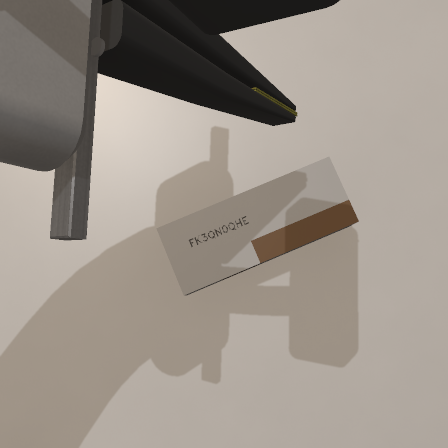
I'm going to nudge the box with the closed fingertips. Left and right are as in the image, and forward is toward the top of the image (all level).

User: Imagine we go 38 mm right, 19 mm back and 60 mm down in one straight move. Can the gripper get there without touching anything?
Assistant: No.
